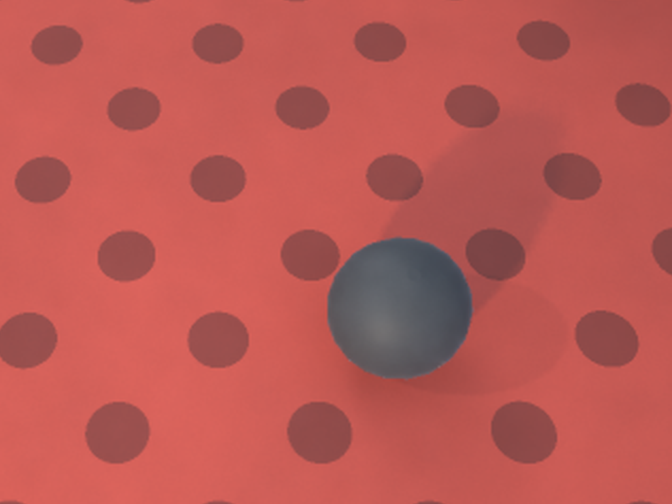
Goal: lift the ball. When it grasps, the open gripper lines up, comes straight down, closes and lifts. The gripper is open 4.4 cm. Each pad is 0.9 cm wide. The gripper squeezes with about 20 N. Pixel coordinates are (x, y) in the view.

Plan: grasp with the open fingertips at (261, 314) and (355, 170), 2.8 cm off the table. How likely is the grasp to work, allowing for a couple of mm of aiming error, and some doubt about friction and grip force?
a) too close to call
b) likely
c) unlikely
c
